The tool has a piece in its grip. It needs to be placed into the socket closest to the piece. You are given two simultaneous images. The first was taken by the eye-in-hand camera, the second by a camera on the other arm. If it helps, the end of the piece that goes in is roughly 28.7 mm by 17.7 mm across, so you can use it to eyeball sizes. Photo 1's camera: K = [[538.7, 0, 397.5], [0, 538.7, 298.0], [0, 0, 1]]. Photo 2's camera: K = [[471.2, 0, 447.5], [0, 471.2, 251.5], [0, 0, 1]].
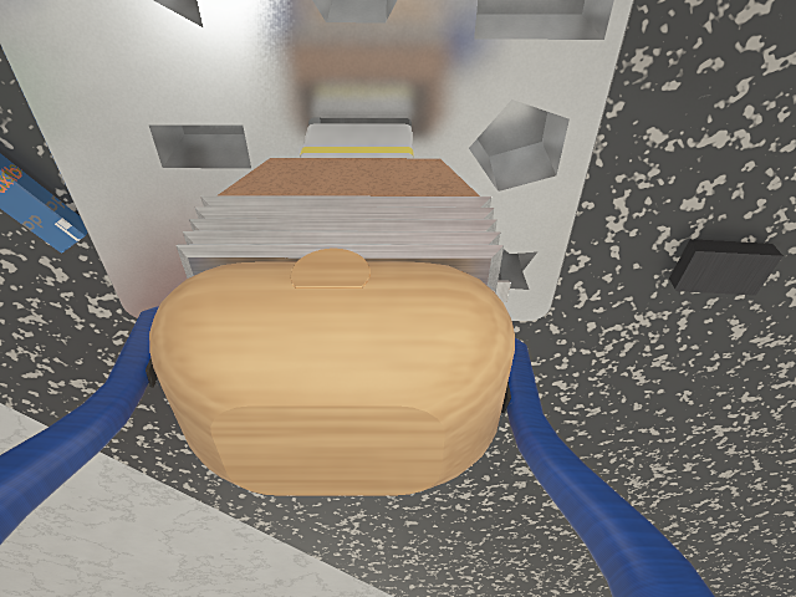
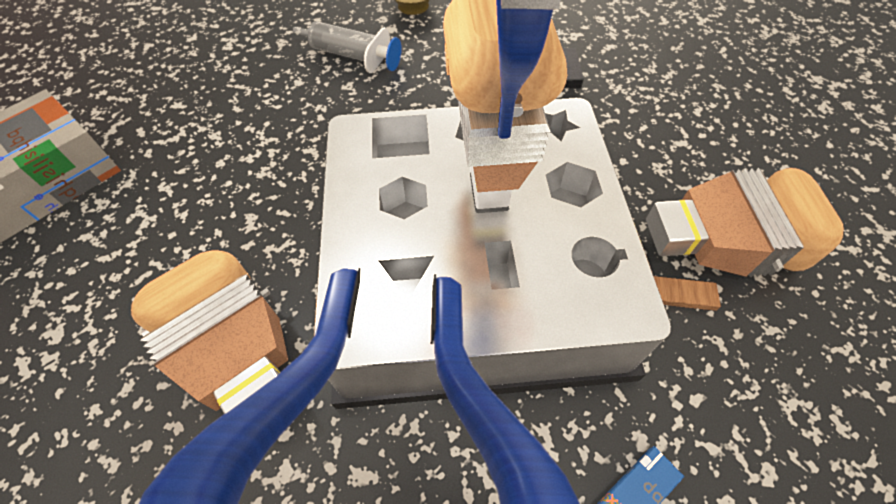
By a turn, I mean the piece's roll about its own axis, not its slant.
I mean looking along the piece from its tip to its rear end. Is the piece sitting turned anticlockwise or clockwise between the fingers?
Clockwise
